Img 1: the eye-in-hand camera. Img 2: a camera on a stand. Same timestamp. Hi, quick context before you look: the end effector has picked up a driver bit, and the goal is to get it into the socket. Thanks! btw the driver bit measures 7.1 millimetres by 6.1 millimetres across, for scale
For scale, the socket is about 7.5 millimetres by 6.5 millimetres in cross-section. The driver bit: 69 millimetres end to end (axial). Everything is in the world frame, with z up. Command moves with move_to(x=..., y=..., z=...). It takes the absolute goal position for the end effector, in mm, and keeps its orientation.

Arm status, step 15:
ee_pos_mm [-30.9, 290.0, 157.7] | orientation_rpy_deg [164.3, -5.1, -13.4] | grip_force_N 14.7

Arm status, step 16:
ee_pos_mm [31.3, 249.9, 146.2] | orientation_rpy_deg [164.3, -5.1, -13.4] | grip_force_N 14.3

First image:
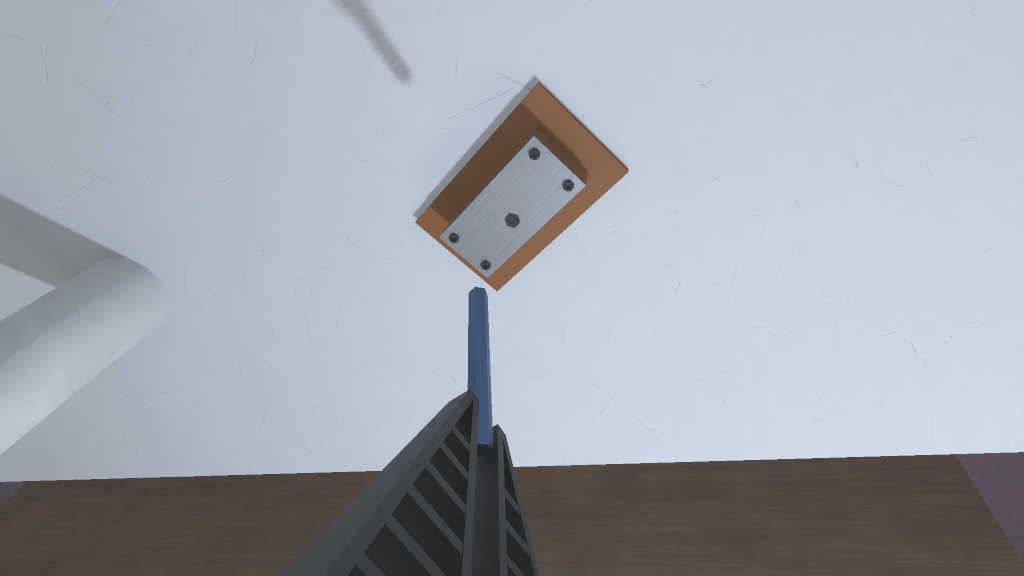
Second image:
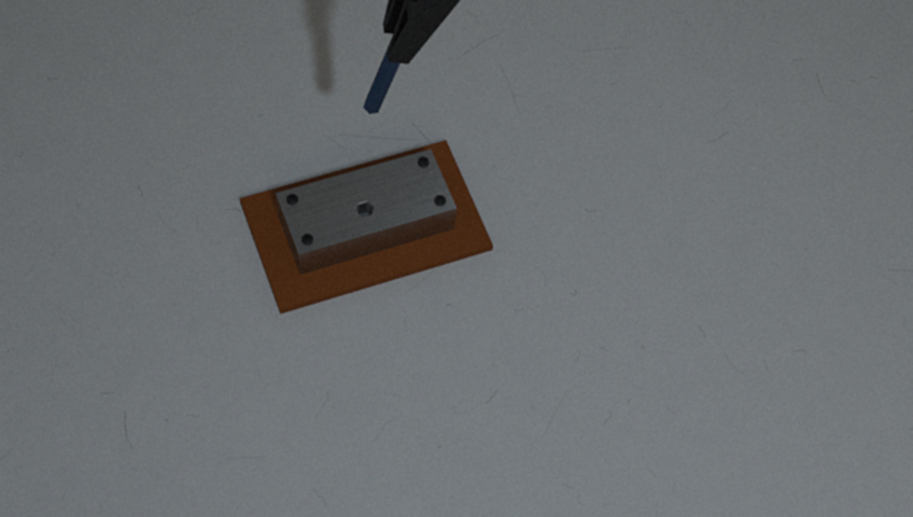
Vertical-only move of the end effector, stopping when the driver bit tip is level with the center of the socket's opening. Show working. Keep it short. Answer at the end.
Now at [31.3, 249.9, 146.2]
Move by [0.0, 0.0, -70.5]
x: 31.3 + 0.0 = 31.3
y: 249.9 + 0.0 = 249.9
z: 146.2 - 70.5 = 75.7
Final answer: move_to(x=31.3, y=249.9, z=75.7)

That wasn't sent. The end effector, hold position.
move_to(x=31.3, y=249.9, z=146.2)

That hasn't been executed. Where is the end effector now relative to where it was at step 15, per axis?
[62.2, -40.1, -11.5]
